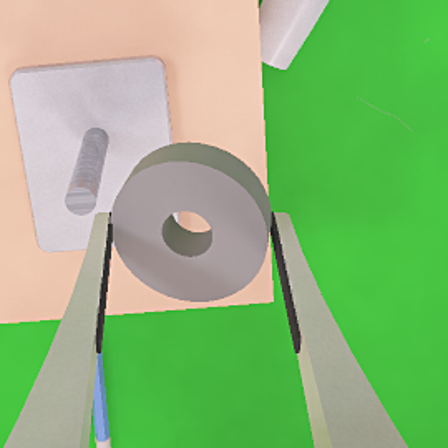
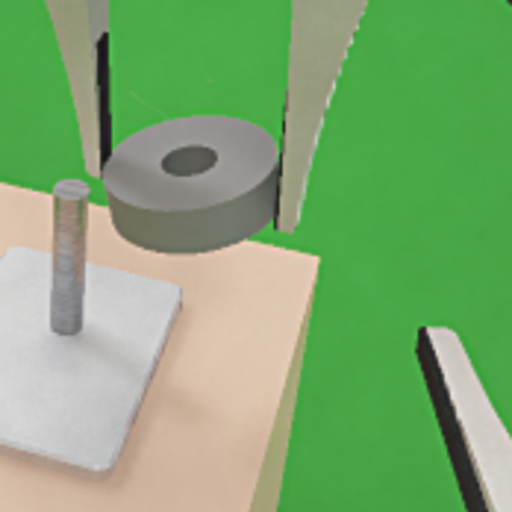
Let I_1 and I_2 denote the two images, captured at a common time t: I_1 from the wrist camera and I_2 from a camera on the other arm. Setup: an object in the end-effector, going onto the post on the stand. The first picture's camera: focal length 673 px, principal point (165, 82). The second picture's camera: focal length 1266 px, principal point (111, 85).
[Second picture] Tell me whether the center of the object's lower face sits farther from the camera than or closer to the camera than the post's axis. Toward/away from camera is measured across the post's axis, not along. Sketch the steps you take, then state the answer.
The second picture: leading end at (196, 203), post at (71, 189)
The first picture: leading end at (195, 210), post at (80, 201)
Let g be the gap along the axis, d the offset away from the second picture's camera, and s the offset to the right in the second picture
s ≈ 28.7 mm
In the second picture it looks -2.2 mm out along the axis: 0.8 g + 0.59 d - 0.04 s = -2.2
In the first picture it looks -4.3 mm out along the axis: 0.49 g - 0.72 d - 0.5 s = -4.3
Solving: g = 6.0 mm, d = -9.9 mm
Answer: closer
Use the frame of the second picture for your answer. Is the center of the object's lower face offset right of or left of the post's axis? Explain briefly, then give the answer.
Leading end at (196, 203), post at (71, 189)
Gap along the axis ≈ 5.9 mm
Pushed straight on, it lands at (194, 224)
Its miss has a component of 124.9 px right
Scale that way ≈ 4.35 px/mm
Offset = 124.9 / 4.35 = 28.7 mm
Answer: right
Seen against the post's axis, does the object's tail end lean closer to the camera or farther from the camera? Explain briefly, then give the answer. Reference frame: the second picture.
If it were straight, the object would be seen about 53° from end-on
It's seen about 57° from end-on
Its tail end leans 57 - 53 = 4° farther from the camera, so its leading end points closer to the camera
Answer: farther
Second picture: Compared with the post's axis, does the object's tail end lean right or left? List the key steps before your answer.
Leading end at (196, 203)
10 mm back along its center line: (190, 166)
If it were straight, that would be at (200, 167)
The difference has a component of 10.0 px left
At about 4.55 px/mm, that's 10.0 / 4.55 = 2.2 mm
Its tail end leans asin(2.2 / 10) = 13° that way, so its leading end points right
Answer: left
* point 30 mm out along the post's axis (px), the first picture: (64, 265)
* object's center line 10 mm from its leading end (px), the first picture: (188, 231)
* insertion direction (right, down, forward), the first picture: [0.00, -0.31, 0.95]
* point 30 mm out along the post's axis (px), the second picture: (75, 80)
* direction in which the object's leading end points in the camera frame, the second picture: [0.17, 0.87, 0.46]
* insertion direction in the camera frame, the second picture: [-0.05, 0.85, 0.53]
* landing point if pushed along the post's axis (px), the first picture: (194, 199)
